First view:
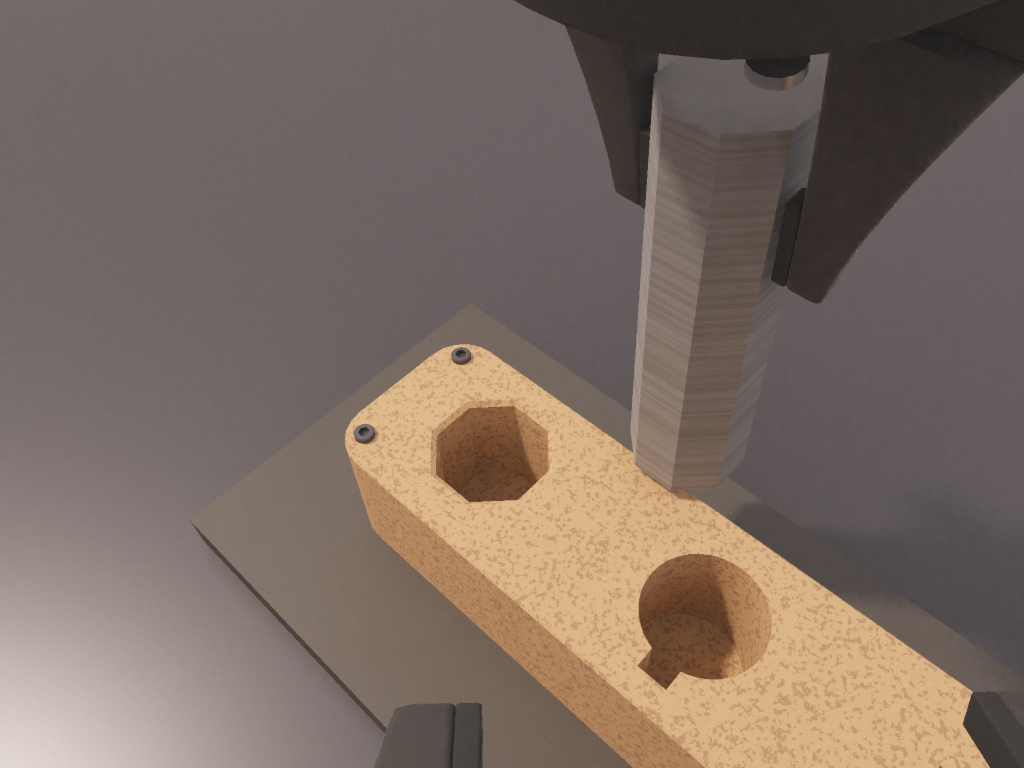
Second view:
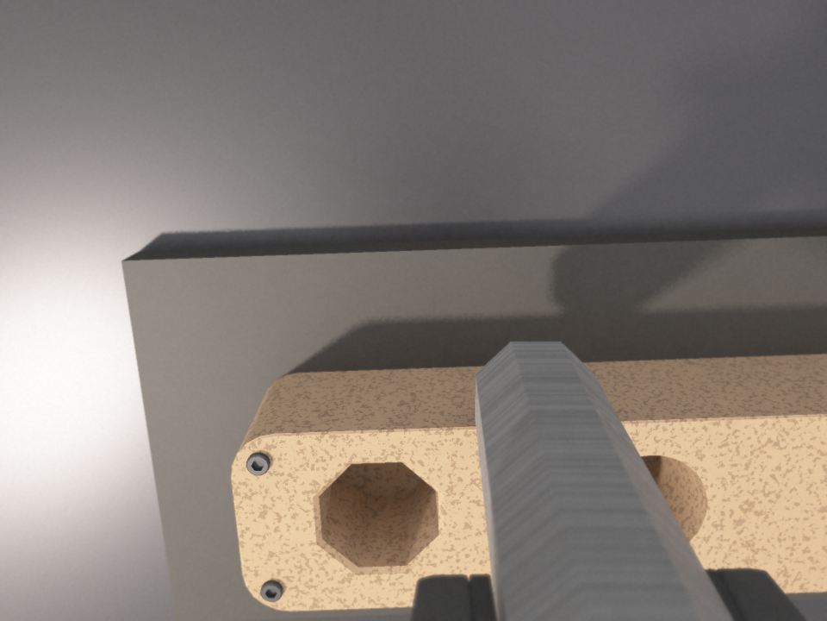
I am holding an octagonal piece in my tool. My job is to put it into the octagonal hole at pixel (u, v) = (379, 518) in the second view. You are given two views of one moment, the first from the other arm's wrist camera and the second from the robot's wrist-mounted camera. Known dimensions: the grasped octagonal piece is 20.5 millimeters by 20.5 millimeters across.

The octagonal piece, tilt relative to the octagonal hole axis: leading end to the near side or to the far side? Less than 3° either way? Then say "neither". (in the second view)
neither
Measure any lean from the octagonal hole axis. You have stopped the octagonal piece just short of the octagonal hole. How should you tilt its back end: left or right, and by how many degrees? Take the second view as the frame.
Right, 3°
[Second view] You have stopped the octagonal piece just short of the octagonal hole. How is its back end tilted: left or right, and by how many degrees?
Left, 3°
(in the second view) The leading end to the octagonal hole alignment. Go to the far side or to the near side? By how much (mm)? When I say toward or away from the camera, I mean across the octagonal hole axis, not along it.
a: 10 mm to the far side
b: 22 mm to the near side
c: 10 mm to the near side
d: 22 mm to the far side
d
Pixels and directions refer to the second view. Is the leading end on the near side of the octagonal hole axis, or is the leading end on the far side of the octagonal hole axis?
near side
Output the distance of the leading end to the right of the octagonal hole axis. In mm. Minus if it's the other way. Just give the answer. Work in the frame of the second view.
+31
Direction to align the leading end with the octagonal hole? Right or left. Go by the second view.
left
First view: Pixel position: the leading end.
[685, 444]
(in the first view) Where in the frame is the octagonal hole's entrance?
[492, 449]
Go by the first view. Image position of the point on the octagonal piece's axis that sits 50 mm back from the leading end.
[716, 245]
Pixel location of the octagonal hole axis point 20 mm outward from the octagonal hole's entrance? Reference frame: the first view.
[486, 386]
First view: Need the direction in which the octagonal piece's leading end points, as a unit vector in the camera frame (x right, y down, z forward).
[0.07, 0.65, 0.76]
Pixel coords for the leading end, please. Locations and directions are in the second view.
[533, 396]
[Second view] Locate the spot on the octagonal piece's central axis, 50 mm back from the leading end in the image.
[592, 583]
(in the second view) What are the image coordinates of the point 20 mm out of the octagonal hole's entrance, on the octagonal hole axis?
[375, 589]
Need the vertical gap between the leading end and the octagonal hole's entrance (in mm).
2 mm
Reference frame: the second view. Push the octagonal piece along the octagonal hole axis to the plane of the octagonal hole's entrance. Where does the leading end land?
[531, 391]
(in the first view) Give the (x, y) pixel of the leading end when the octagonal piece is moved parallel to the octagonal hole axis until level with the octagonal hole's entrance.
[684, 451]
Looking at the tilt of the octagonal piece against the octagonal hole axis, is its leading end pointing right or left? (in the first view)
right
